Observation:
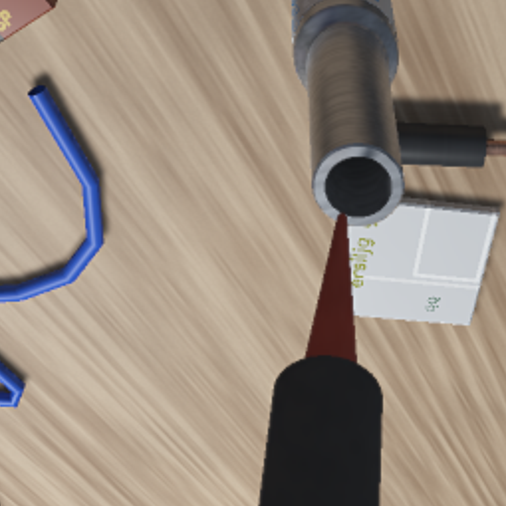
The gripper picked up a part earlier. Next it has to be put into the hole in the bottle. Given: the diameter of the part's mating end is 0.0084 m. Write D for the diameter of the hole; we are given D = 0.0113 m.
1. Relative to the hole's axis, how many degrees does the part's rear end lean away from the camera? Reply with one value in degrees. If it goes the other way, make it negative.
0
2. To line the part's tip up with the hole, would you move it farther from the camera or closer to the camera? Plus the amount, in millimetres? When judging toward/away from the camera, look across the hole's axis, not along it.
closer, 0.6 mm
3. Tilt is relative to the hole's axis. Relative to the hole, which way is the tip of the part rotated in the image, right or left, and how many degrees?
Right, 5 degrees
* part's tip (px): (342, 217)
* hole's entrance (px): (358, 187)
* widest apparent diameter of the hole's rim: 68 px
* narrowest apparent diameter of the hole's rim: 61 px
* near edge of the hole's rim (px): (356, 156)
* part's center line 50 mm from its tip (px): (324, 440)
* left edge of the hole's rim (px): (324, 189)
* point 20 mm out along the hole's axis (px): (365, 260)
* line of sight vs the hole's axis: 32°
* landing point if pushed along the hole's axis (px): (340, 191)
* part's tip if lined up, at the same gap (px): (360, 213)
